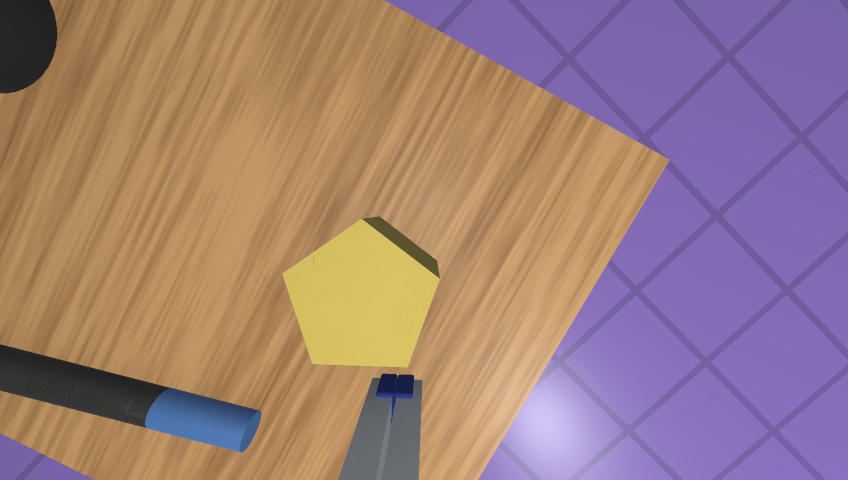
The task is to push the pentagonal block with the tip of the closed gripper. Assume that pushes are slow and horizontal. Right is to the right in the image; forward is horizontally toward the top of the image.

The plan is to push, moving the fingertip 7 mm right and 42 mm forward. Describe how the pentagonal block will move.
It slides, and turns counterclockwise by about 35° (seen from above).

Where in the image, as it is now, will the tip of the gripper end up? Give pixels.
(415, 294)

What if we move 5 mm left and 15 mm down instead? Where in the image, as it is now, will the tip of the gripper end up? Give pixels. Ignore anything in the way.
(388, 379)
